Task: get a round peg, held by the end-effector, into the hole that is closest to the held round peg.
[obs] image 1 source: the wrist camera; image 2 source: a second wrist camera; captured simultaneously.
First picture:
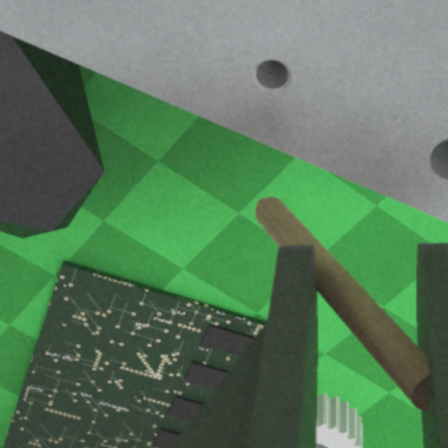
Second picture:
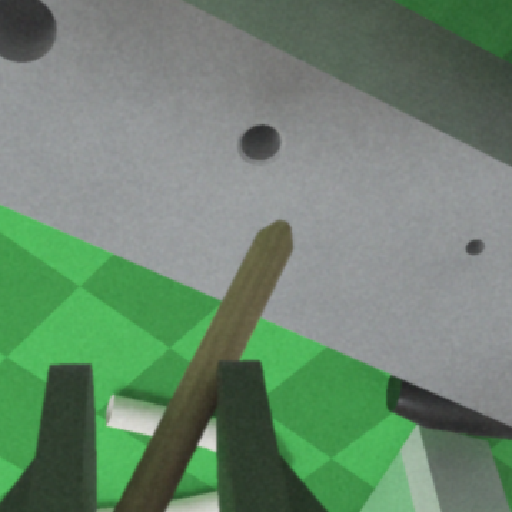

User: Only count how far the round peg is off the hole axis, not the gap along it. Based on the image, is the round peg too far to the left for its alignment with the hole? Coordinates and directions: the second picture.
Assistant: No

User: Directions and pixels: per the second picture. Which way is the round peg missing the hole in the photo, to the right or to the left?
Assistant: It's missing it to the right.

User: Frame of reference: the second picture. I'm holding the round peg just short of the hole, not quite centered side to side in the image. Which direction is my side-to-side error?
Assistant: Rightward.

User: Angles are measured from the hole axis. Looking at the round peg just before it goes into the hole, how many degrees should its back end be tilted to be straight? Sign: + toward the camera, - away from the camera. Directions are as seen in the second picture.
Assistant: +8°

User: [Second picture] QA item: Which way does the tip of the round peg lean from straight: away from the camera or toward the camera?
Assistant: The tip leans 8° toward the camera.

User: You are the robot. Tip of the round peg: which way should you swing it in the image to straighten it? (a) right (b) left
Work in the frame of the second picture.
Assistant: b

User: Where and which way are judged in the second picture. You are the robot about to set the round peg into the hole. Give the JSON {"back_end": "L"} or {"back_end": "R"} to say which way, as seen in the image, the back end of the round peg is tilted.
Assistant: {"back_end": "L"}

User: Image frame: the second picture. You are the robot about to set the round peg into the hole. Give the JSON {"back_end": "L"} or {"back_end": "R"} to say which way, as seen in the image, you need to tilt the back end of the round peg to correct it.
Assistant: {"back_end": "R"}

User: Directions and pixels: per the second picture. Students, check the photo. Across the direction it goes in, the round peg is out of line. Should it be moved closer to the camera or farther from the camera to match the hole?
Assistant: Farther

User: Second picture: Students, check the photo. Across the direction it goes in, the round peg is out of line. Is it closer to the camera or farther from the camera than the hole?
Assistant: Closer
